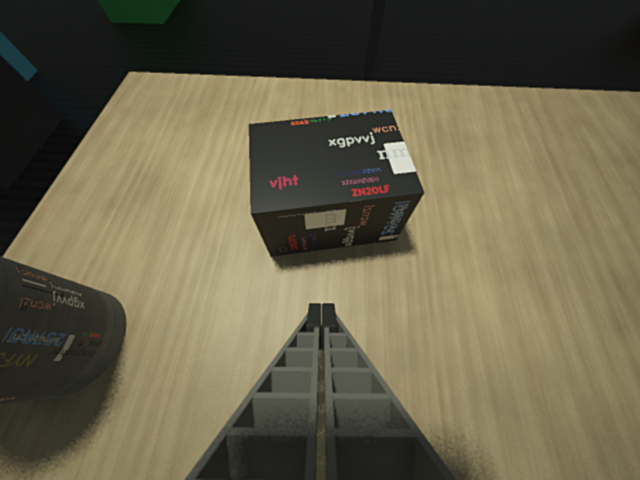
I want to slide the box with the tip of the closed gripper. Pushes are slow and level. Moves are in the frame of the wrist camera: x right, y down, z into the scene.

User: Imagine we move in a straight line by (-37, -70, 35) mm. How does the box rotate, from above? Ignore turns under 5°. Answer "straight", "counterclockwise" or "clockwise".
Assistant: clockwise

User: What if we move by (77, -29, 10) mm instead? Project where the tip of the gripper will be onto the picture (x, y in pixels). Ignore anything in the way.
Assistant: (464, 254)
